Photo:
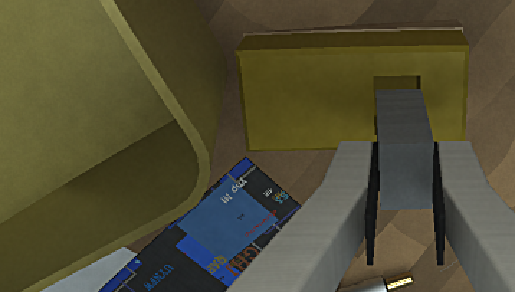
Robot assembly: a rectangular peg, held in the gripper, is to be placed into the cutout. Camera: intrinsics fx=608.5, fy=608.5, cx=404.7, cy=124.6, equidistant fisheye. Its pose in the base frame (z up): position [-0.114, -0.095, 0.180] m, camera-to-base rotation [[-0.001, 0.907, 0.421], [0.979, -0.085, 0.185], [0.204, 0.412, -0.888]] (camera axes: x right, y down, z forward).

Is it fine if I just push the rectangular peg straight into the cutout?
Yes. It's lined up and straight, so push it straight in.

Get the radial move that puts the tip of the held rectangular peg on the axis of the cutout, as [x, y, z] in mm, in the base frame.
[0.3, 0.0, 0.0]

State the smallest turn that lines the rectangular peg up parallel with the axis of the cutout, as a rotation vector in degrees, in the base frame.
[0, 0, 0]

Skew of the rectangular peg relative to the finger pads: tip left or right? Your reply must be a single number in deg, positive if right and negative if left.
-4

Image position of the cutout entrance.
(397, 105)

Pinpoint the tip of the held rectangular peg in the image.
(398, 118)

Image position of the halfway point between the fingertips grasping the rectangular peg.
(405, 163)

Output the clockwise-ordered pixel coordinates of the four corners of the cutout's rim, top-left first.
(373, 76), (420, 75), (420, 134), (374, 135)

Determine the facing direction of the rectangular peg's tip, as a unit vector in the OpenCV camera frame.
[-0.06, -0.42, 0.91]

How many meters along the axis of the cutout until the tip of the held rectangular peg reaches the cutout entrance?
0.0095 m

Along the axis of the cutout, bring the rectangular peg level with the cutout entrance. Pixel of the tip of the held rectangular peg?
(397, 104)
